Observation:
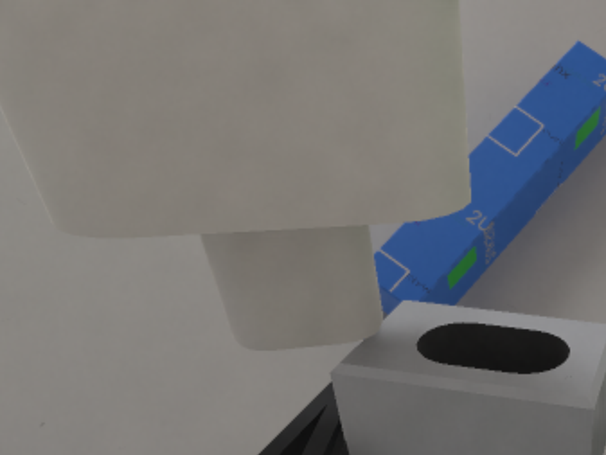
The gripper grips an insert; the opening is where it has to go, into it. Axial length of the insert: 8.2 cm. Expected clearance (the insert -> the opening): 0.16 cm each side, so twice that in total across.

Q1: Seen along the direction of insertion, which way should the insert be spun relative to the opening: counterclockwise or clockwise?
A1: It should be spun clockwise.
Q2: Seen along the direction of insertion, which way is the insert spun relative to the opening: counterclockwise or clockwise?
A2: It's spun counterclockwise.
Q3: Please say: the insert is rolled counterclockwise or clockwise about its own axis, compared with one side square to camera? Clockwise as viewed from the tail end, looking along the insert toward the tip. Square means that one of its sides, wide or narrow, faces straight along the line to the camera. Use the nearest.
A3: clockwise
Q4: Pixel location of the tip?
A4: [311, 330]
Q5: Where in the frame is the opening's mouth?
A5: [493, 346]
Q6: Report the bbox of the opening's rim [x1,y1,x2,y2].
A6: [417, 322, 569, 374]
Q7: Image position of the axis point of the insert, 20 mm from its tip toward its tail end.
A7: [280, 200]
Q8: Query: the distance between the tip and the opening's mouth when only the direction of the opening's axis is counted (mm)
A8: 3.3 mm
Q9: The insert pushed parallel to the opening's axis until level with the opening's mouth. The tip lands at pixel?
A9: [315, 348]
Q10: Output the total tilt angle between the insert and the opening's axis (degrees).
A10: 0.2 degrees
